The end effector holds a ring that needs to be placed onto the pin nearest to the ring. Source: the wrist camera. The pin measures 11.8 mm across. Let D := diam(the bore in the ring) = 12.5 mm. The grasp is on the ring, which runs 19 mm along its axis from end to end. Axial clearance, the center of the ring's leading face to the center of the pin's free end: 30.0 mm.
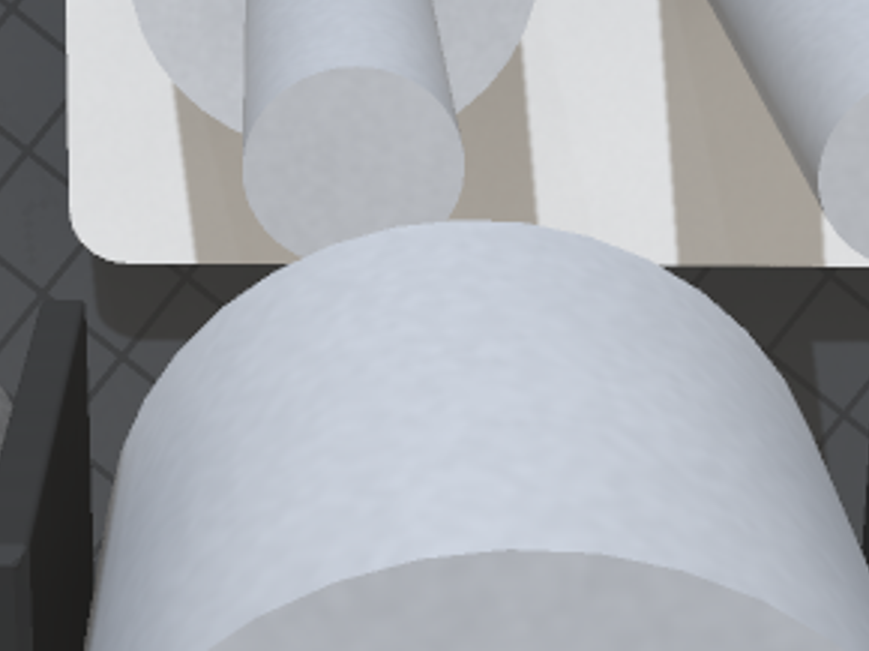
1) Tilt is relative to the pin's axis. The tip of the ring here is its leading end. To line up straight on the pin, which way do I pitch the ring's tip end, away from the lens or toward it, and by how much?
Toward the lens, 3°
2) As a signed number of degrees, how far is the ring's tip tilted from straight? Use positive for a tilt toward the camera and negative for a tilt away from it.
-3°
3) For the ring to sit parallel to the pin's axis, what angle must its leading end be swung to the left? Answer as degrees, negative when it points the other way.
1
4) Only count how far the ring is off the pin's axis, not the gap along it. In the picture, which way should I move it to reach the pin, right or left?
left
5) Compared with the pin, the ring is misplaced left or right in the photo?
Right
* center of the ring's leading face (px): (466, 545)
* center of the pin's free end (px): (353, 168)
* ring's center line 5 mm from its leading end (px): (476, 634)
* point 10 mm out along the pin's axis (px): (363, 270)
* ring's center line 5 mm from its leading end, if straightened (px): (480, 639)
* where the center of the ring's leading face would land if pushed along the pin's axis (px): (409, 165)
